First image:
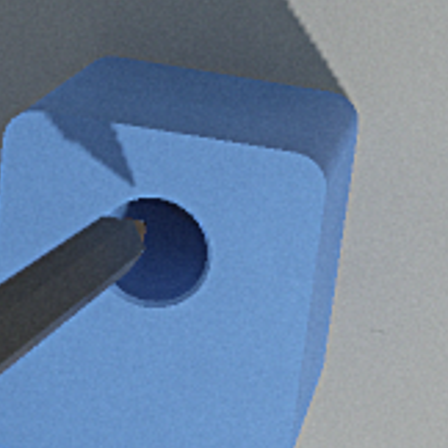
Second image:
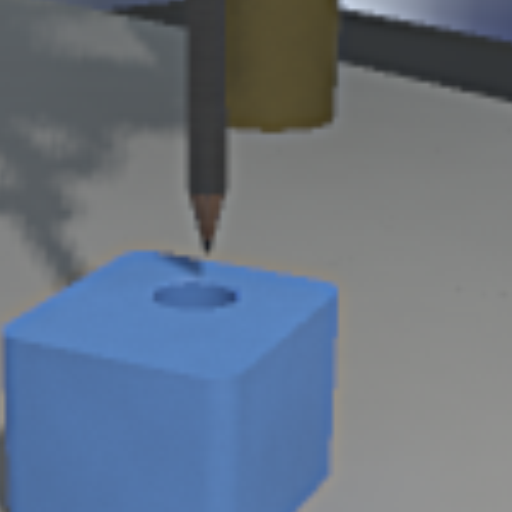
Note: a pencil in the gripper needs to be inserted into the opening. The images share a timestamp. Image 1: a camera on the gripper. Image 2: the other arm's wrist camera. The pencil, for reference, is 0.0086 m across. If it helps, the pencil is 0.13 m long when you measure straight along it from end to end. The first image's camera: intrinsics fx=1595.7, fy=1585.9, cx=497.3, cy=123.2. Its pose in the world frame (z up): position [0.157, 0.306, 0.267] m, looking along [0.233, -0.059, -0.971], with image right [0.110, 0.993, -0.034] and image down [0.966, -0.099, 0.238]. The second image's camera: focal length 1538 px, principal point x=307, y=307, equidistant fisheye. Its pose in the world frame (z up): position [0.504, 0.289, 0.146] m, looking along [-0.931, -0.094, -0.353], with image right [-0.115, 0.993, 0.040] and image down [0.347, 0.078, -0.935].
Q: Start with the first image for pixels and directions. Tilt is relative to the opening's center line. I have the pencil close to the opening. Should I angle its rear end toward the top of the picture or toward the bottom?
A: Bottom

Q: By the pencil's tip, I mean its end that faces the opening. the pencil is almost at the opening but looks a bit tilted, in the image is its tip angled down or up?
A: its tip is angled down.
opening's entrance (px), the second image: x=194, y=293
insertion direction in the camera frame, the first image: [0.03, -0.24, 0.97]
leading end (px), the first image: x=143, y=223
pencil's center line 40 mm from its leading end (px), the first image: x=42, y=297

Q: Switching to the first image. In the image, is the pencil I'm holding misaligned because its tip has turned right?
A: Yes

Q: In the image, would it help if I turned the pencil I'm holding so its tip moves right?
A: No

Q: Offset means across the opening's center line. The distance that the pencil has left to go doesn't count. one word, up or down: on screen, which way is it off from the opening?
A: up
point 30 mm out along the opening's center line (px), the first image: x=95, y=323
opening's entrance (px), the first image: x=151, y=251
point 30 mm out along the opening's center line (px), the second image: x=197, y=145
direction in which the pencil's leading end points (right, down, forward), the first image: [0.09, -0.16, 0.98]
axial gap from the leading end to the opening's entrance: 6 mm
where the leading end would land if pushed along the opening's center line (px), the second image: x=206, y=283
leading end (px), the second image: x=207, y=254
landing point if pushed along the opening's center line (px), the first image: x=153, y=211
